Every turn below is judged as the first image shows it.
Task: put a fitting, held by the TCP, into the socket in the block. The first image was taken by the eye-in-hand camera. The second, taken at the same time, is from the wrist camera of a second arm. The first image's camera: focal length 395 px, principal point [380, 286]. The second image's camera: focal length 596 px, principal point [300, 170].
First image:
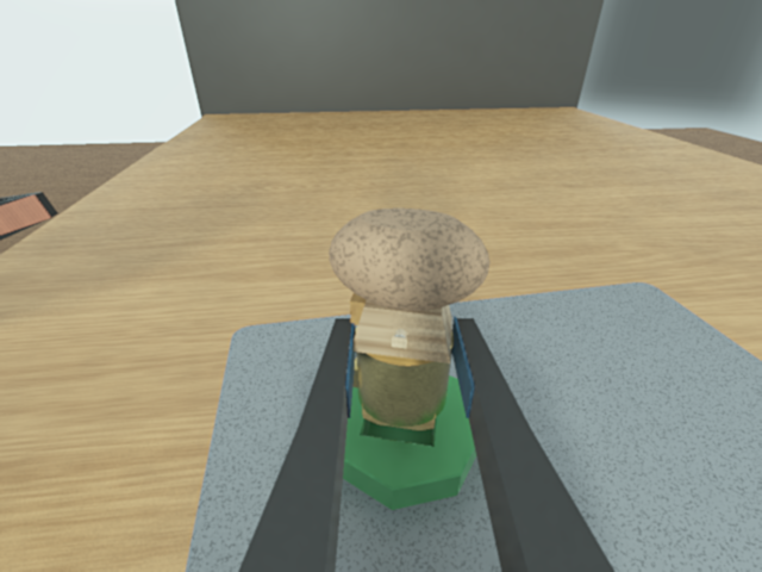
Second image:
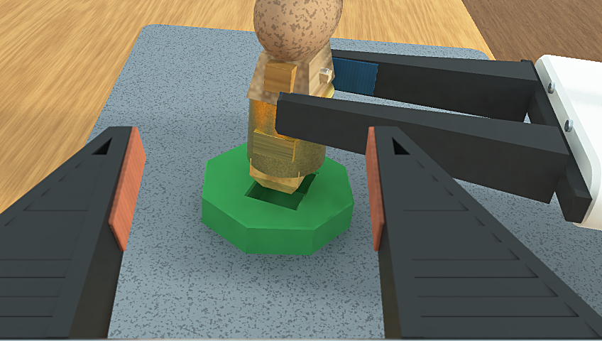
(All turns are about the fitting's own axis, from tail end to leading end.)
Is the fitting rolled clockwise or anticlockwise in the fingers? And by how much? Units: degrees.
Clockwise, 10°
